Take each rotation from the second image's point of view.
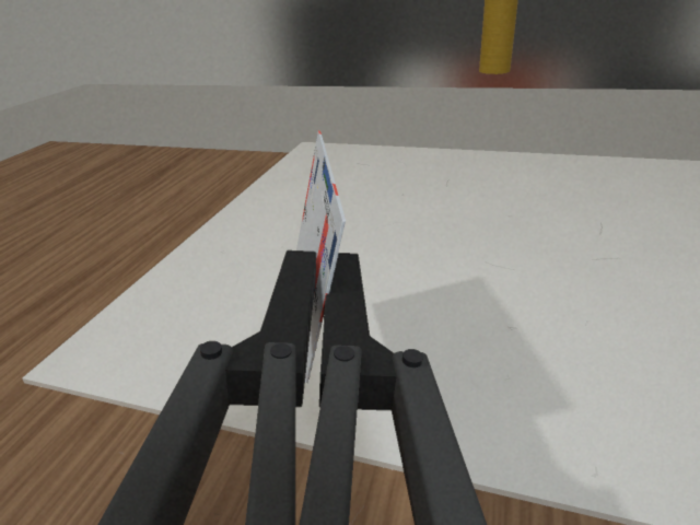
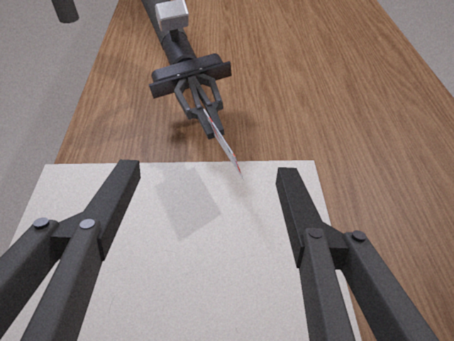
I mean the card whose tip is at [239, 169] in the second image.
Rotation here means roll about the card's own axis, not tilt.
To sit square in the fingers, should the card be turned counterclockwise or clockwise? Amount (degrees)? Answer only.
clockwise, 9°

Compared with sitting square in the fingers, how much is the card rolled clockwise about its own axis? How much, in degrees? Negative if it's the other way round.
-9
